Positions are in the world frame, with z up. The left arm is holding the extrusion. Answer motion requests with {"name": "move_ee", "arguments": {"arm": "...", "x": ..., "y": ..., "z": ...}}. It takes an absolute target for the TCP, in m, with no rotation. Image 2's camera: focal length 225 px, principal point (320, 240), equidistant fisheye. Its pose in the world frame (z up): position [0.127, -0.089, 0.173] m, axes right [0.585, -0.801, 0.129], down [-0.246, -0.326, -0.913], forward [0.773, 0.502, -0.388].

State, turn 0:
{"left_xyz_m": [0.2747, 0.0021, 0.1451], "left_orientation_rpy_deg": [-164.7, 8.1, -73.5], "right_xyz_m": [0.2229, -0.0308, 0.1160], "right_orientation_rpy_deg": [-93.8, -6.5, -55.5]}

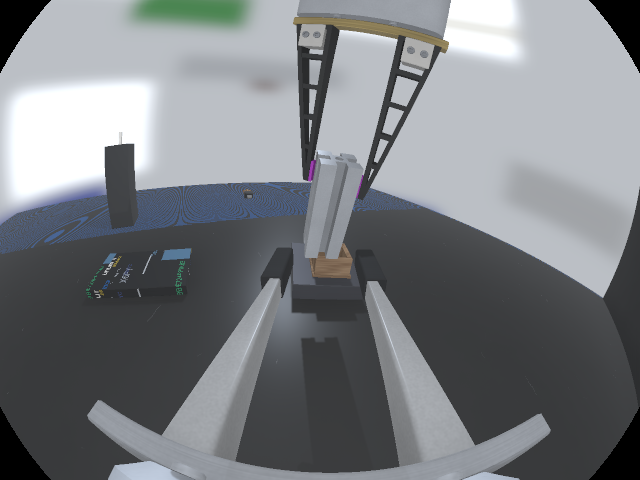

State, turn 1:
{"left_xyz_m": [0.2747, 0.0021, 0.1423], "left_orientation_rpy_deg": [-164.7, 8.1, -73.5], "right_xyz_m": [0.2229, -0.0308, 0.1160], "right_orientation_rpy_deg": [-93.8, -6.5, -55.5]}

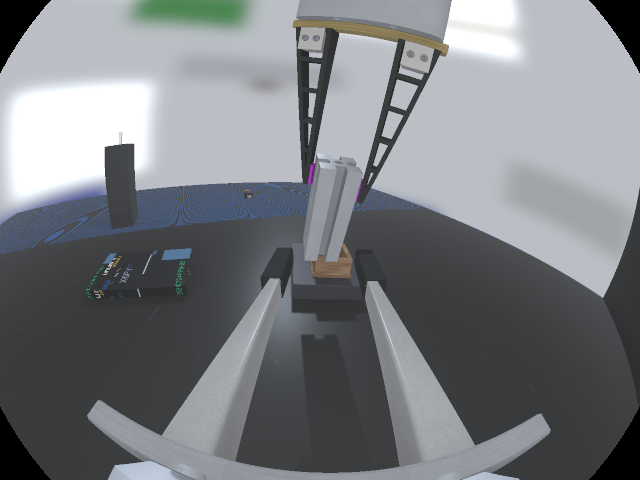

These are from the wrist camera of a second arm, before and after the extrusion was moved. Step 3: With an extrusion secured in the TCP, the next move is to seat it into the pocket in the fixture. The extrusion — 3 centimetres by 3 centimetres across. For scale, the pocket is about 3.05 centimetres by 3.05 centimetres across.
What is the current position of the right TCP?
[0.2229, -0.0308, 0.1160]
